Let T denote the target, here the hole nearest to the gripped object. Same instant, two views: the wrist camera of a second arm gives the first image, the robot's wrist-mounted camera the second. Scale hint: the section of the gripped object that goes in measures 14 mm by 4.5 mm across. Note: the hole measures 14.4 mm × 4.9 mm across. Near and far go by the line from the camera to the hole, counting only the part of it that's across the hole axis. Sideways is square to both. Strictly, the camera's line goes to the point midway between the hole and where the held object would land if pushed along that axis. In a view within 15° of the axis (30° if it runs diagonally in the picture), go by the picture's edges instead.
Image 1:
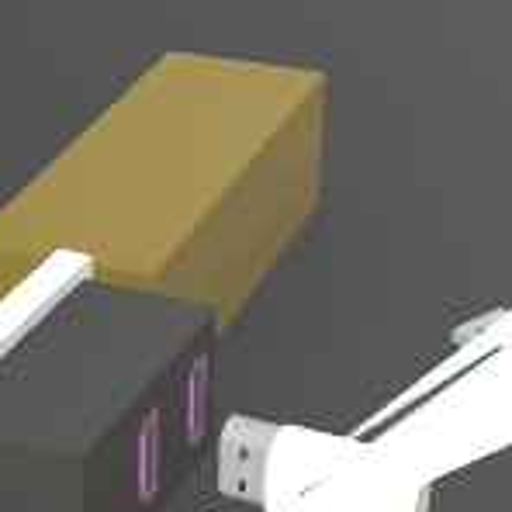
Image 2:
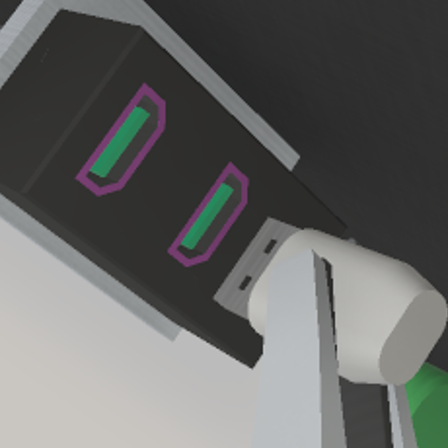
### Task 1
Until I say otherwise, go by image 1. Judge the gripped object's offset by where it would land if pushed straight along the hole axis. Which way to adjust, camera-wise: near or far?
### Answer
Far.

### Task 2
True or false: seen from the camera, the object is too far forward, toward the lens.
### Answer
True

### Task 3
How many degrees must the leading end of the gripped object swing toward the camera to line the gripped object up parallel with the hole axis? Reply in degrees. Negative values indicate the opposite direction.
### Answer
-1

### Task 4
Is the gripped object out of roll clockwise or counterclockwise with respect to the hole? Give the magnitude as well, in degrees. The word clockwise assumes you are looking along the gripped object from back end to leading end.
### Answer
Clockwise, 1°

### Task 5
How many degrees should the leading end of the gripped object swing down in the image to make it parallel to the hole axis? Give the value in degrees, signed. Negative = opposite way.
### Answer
1
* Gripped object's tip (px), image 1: [224, 457]
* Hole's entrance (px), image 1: [148, 459]
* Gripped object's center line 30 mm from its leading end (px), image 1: [400, 503]
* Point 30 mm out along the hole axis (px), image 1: [318, 502]
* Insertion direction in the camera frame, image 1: [-0.90, -0.23, 0.37]
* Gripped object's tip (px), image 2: [249, 265]
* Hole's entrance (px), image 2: [213, 218]
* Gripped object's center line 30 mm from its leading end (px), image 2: [394, 329]
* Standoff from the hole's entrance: 13.5 mm
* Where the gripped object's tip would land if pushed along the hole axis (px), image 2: [197, 240]
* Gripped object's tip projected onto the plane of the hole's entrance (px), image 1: [148, 438]
